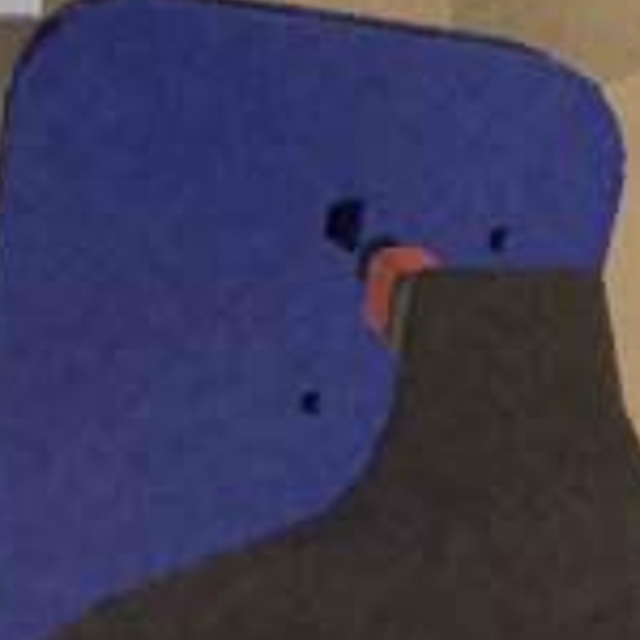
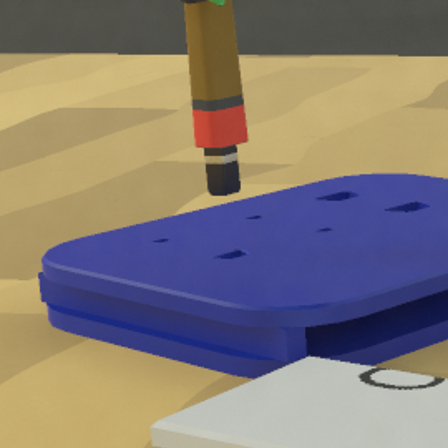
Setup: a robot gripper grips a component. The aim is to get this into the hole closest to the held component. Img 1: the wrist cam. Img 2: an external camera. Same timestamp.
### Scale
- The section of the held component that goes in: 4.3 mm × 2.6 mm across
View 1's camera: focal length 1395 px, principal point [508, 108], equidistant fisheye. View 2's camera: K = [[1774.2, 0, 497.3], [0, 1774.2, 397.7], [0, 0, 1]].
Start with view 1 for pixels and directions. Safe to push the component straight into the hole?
Not yet. Turn the component 4 degrees clockwise, as seen from its back end. Then guide it straight in.
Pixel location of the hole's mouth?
[344, 224]
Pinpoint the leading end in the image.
[372, 258]
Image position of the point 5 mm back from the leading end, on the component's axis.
[391, 281]
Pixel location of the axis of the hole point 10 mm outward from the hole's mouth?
[379, 267]
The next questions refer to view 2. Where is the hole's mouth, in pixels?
[232, 254]
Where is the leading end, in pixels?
[226, 193]
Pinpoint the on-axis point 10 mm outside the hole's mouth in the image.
[225, 177]
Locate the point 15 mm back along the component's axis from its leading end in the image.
[215, 74]
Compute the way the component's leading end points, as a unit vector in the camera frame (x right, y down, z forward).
[0.05, 0.95, 0.32]
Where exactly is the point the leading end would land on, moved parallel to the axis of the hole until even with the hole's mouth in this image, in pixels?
[231, 254]
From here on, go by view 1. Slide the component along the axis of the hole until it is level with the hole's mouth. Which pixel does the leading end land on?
[344, 224]
